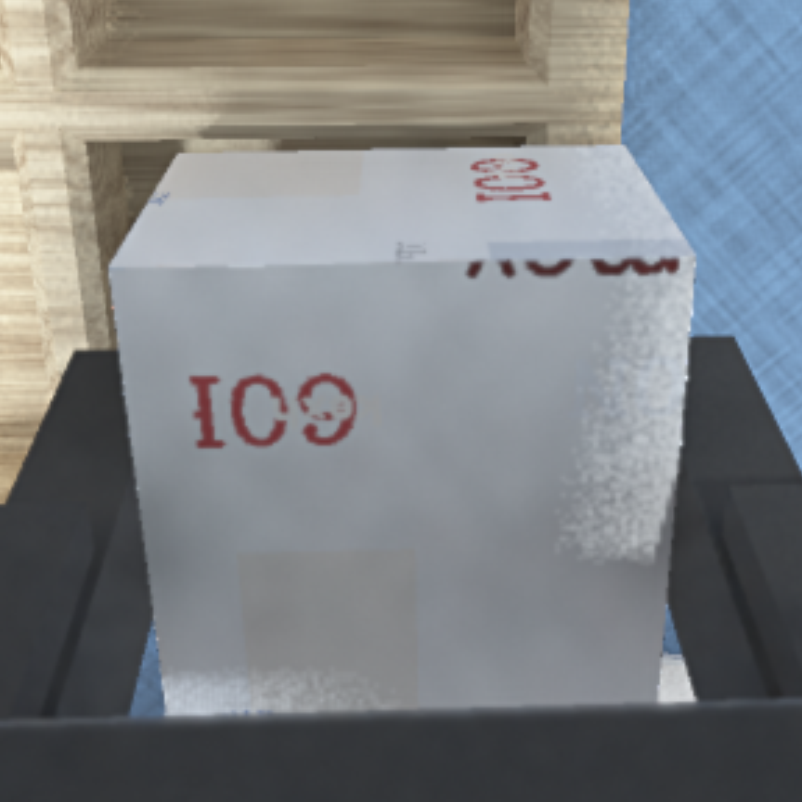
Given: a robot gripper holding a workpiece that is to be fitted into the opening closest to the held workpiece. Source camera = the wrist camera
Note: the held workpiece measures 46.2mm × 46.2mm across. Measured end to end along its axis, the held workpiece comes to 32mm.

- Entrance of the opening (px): (314, 345)
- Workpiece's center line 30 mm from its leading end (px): (408, 497)
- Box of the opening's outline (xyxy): [80, 141, 527, 523]
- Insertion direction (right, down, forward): [-0.02, -0.40, 0.92]
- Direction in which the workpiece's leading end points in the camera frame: [-0.02, -0.40, 0.92]
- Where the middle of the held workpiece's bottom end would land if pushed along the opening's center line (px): (405, 342)
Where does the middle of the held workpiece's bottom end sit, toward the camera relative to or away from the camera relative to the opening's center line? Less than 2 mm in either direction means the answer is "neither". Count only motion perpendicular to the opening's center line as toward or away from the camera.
neither
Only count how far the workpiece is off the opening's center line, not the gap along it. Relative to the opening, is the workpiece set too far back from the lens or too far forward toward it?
Too far forward toward the lens, 1.1 mm.
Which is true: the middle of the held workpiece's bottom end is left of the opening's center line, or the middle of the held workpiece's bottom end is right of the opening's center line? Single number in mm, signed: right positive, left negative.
10.3
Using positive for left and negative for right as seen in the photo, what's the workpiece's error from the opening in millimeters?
-10.3 mm
